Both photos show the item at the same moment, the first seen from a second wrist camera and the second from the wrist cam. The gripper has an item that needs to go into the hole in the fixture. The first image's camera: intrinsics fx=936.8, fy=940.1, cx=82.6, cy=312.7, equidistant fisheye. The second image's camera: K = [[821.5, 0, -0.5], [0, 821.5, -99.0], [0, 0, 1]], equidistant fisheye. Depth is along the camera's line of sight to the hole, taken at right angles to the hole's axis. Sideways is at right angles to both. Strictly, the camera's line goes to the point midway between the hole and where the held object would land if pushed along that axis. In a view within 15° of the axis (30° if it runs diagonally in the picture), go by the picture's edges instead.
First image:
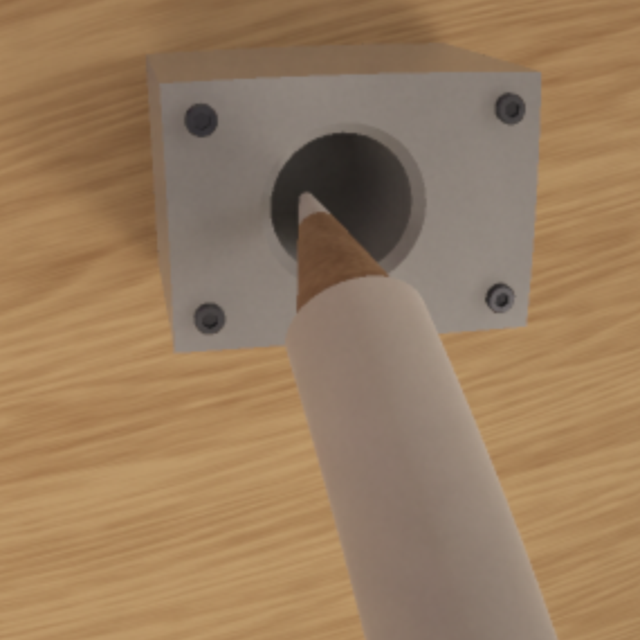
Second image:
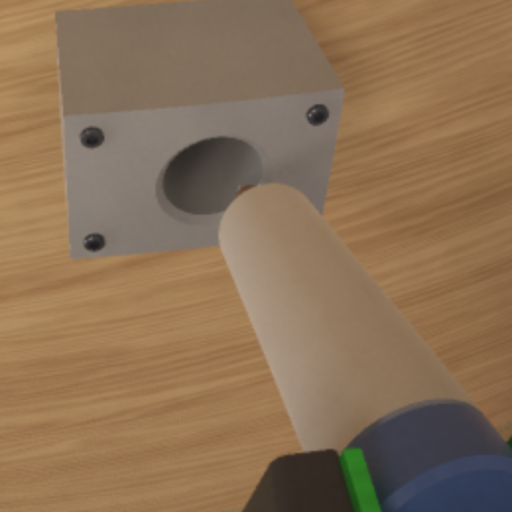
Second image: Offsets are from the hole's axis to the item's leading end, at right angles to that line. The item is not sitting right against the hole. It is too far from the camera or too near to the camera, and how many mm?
Too far from the camera, by 3.8 mm.
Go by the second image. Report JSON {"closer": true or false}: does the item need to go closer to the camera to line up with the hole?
{"closer": true}
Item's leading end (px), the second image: (242, 188)
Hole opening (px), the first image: (345, 208)
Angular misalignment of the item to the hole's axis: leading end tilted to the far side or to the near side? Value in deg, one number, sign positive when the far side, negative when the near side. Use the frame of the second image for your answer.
24
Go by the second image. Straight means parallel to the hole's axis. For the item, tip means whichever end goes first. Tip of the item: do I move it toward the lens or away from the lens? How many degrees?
Toward the lens, 24°
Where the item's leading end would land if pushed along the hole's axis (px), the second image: (241, 186)
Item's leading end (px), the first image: (305, 197)
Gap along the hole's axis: 0.0005 m
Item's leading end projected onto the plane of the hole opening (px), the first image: (304, 196)
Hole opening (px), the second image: (214, 182)
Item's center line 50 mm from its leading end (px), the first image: (409, 481)
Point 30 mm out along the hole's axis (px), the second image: (244, 284)
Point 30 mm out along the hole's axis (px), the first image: (406, 274)
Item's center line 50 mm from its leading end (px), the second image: (297, 279)
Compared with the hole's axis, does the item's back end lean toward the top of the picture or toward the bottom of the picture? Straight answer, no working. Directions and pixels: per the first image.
Down
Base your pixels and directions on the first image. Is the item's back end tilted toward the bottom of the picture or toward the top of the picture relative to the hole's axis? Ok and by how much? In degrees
Down, 24°
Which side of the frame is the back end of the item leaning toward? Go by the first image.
Right
